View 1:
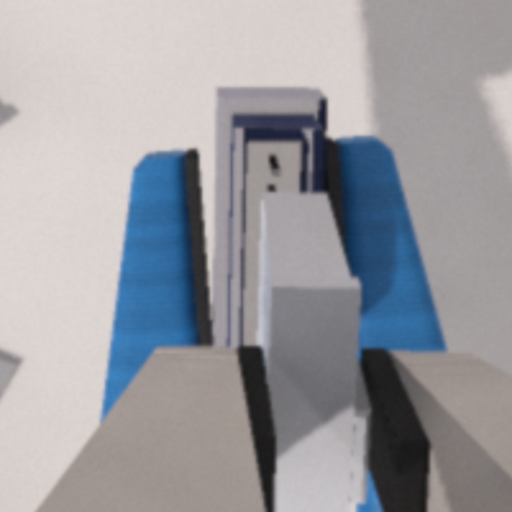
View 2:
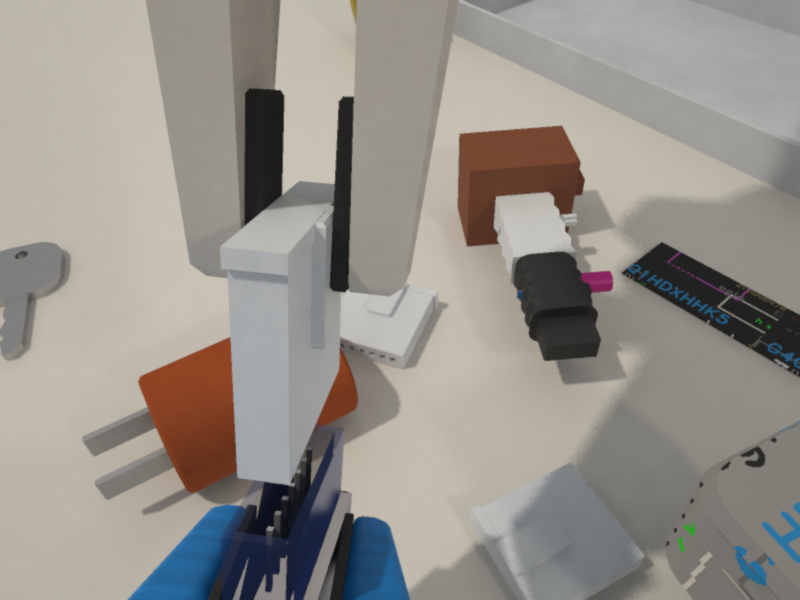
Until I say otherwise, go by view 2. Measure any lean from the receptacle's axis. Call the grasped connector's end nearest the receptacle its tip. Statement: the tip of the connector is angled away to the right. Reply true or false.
true
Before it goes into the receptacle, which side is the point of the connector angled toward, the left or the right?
It's angled toward the right.
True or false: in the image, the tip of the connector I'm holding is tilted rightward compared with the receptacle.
True
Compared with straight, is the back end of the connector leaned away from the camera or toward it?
Toward the camera
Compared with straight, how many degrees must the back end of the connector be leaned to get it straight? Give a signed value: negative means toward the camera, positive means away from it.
+6°
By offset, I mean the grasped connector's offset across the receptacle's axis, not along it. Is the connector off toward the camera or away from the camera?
toward the camera
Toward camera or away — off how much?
3 mm toward the camera.
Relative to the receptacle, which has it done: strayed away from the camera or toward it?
toward
